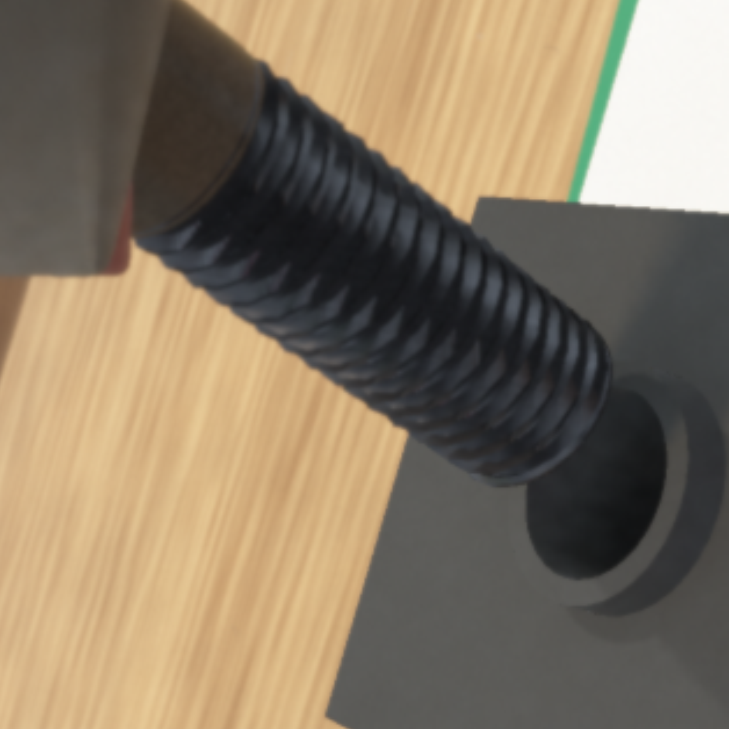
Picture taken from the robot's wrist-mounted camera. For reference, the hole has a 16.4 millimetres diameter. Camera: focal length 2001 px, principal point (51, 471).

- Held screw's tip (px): (534, 404)
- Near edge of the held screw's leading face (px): (597, 424)
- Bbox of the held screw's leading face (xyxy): [462, 325, 610, 484]
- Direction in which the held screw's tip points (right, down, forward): [0.73, 0.43, 0.53]
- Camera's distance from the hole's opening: 17.1 cm
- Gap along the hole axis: 7.3 mm
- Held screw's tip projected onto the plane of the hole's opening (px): (602, 425)
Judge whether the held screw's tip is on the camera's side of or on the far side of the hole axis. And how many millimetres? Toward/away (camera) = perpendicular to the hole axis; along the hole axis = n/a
Far side, 1.2 mm
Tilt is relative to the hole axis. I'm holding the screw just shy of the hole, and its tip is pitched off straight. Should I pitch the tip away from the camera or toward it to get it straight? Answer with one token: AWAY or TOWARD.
TOWARD
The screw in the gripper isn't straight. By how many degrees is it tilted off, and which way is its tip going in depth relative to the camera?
6.0°, tip away from the camera
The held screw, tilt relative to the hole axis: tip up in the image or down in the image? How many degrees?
Down, 14.0°
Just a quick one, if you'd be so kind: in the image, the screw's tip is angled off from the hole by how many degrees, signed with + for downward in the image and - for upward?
+14.0°
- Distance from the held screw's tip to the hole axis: 4.9 mm
